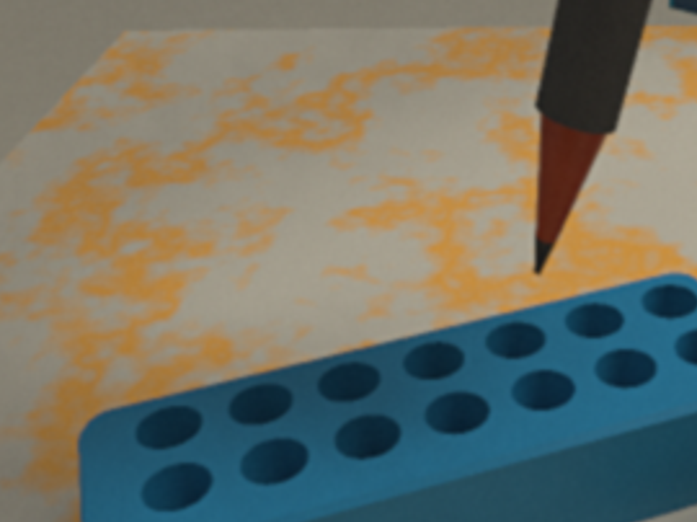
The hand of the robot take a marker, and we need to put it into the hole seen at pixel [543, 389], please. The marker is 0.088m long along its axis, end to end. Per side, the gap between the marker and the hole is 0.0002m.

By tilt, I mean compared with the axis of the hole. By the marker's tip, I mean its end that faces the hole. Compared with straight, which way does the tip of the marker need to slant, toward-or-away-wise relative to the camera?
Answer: Away from the camera
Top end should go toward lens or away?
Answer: toward
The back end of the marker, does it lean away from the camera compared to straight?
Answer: Yes
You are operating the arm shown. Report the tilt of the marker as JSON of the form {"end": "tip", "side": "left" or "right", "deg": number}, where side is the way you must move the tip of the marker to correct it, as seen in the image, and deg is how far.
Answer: {"end": "tip", "side": "right", "deg": 18}
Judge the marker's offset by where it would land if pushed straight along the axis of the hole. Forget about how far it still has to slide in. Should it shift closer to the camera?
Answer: No
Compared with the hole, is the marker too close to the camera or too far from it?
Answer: Too close
